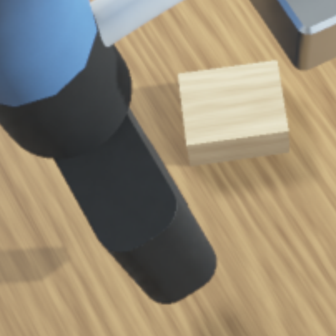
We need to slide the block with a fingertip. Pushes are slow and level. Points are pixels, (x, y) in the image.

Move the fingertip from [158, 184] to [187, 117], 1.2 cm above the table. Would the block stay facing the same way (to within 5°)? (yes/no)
no
